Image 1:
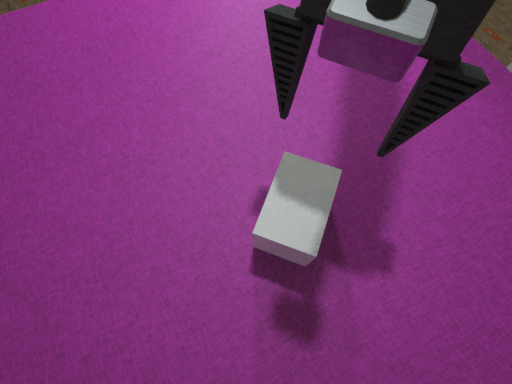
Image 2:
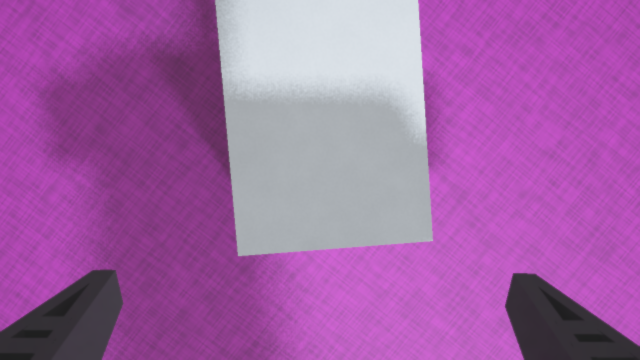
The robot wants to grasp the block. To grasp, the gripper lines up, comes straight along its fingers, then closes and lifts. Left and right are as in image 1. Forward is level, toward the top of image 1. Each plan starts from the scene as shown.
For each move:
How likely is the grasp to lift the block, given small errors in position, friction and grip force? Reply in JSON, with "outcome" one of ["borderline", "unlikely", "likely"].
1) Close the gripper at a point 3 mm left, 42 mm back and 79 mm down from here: {"outcome": "unlikely"}
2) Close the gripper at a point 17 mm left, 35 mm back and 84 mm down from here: {"outcome": "likely"}
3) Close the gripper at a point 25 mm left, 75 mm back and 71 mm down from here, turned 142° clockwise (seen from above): {"outcome": "unlikely"}
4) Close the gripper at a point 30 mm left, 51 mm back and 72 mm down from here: {"outcome": "likely"}
